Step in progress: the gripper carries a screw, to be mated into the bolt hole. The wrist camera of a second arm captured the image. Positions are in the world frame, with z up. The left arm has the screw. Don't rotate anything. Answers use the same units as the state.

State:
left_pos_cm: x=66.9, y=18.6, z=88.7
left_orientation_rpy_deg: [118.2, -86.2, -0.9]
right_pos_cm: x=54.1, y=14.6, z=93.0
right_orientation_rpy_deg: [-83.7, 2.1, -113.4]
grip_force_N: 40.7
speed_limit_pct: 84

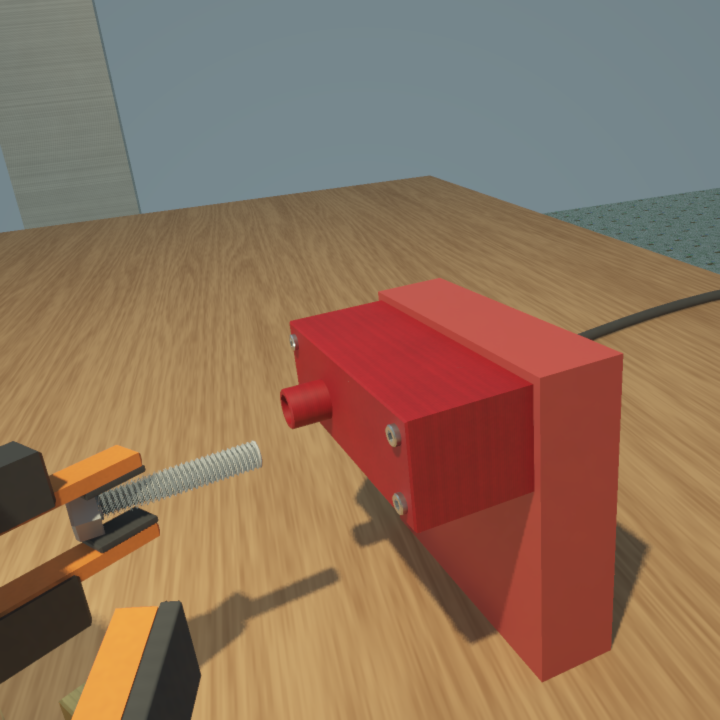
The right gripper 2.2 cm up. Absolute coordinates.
x=54.1, y=14.6, z=95.2
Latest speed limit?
84%
